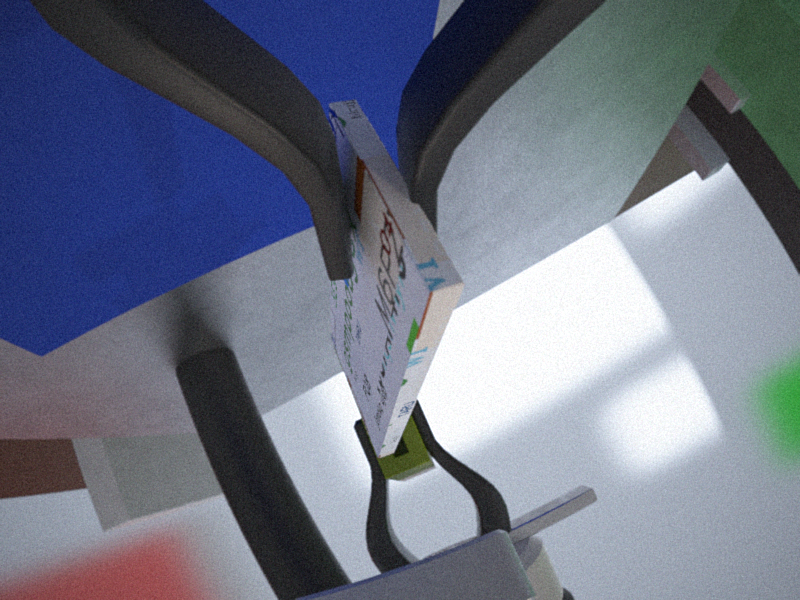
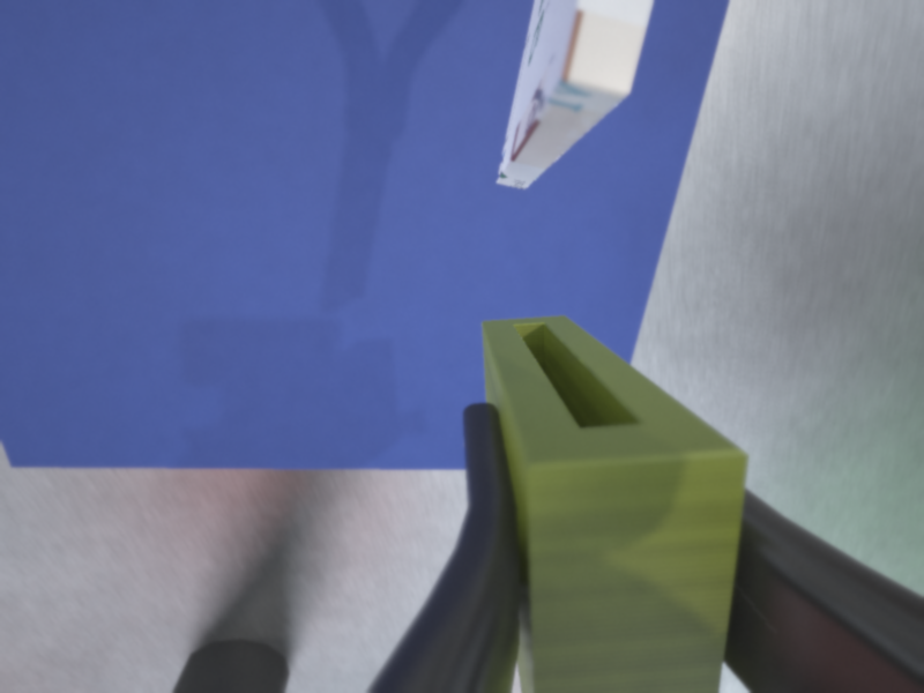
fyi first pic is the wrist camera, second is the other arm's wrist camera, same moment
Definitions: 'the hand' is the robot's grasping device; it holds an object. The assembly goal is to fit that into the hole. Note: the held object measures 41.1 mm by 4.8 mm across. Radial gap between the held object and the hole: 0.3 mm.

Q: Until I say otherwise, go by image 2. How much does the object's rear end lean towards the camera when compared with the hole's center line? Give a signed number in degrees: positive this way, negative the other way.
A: -7

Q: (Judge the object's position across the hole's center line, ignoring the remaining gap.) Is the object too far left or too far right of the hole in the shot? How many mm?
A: Left, 2 mm

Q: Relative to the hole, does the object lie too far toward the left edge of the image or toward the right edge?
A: It lies too far toward the left edge.

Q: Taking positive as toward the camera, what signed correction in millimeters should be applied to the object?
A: -2 mm

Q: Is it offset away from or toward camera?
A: Toward

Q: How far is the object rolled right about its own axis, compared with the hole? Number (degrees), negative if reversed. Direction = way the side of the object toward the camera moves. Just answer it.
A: 0

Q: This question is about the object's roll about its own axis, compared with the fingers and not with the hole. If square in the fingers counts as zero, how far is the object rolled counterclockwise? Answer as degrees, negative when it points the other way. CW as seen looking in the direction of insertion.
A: 15

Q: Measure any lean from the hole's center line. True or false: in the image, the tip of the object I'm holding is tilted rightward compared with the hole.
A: False

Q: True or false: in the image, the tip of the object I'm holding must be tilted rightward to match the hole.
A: True
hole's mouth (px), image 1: (379, 401)
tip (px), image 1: (360, 393)
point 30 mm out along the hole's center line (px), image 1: (363, 381)
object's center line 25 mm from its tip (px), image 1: (364, 358)
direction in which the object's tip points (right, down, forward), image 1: [-0.12, 0.53, 0.84]
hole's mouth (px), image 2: (555, 356)
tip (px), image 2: (535, 157)
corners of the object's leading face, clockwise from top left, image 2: (560, 79), (628, 96), (524, 189), (496, 183)
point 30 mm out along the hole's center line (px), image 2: (553, 110)
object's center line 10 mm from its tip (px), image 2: (556, 63)
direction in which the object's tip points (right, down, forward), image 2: [-0.20, 0.96, 0.19]
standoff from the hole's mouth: 25 mm
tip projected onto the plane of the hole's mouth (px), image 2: (539, 361)
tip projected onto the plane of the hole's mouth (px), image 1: (374, 408)
